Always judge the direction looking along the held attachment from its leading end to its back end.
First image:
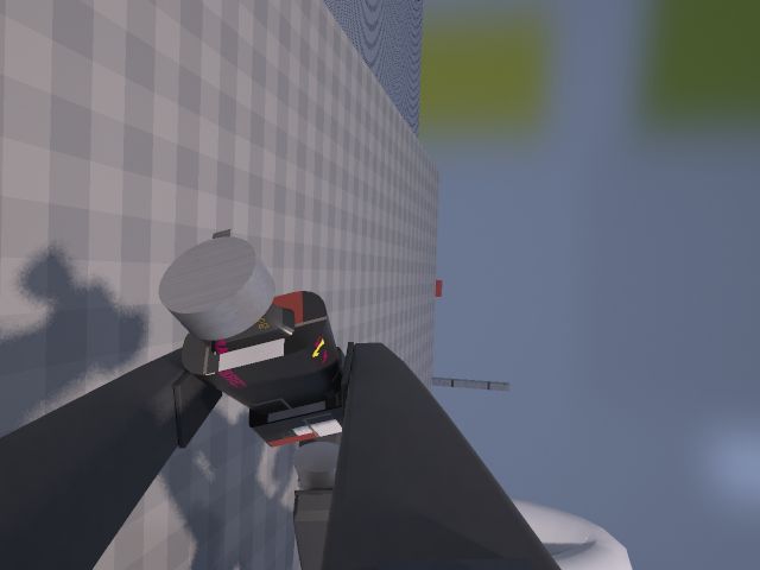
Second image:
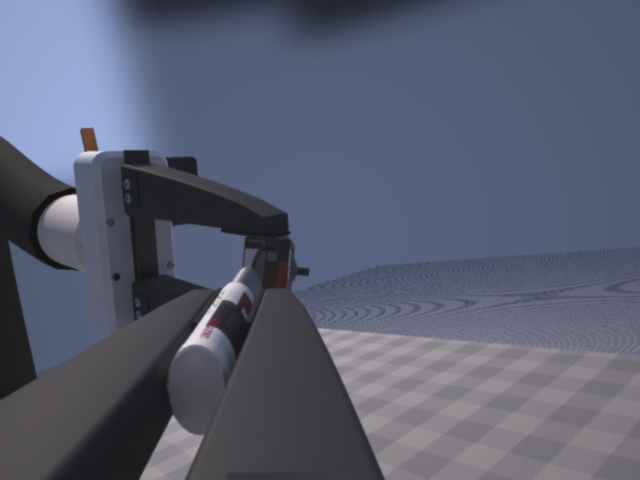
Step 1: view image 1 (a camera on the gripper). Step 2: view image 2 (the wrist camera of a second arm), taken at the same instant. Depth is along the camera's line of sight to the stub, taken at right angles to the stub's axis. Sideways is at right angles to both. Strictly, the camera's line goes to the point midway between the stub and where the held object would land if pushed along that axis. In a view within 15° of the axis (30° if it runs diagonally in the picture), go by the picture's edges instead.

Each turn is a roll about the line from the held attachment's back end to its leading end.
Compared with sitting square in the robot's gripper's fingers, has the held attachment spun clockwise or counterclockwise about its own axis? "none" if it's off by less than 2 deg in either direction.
Clockwise
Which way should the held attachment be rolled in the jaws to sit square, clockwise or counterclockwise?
Counterclockwise
